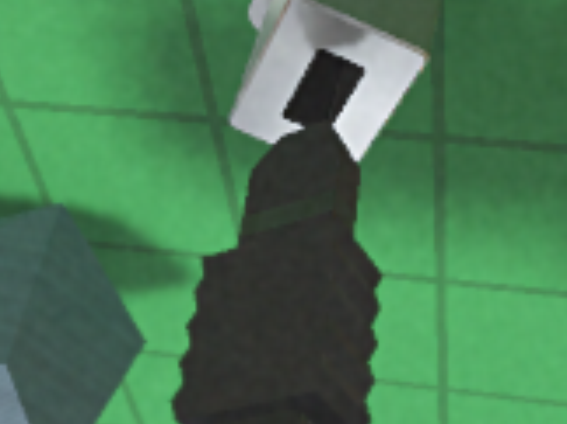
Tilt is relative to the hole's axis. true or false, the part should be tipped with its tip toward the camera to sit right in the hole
true
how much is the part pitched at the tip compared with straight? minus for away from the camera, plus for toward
-2°
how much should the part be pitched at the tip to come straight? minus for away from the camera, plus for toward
+2°
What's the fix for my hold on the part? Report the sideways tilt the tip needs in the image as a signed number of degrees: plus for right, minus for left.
6°
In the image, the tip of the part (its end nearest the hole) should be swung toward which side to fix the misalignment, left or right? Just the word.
right
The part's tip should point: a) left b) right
b
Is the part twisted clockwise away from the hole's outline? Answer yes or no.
Yes
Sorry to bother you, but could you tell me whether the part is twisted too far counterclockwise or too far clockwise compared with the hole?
Clockwise
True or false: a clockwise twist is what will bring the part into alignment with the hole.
False
